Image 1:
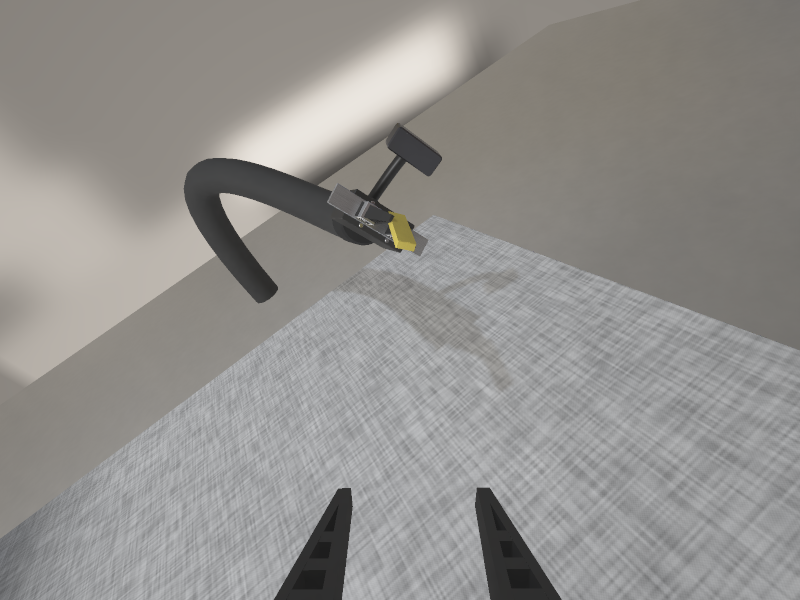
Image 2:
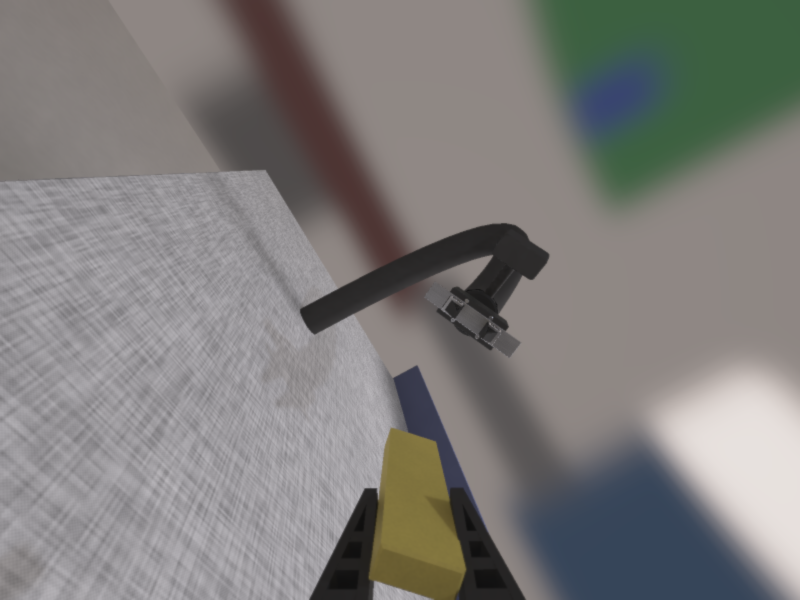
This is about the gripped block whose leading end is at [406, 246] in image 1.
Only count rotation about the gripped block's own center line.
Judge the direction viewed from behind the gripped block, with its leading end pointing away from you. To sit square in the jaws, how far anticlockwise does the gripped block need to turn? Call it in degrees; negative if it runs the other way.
+18

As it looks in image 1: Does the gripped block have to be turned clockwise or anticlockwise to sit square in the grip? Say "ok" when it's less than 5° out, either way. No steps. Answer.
clockwise

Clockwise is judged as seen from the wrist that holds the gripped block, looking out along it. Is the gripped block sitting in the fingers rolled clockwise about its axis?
yes
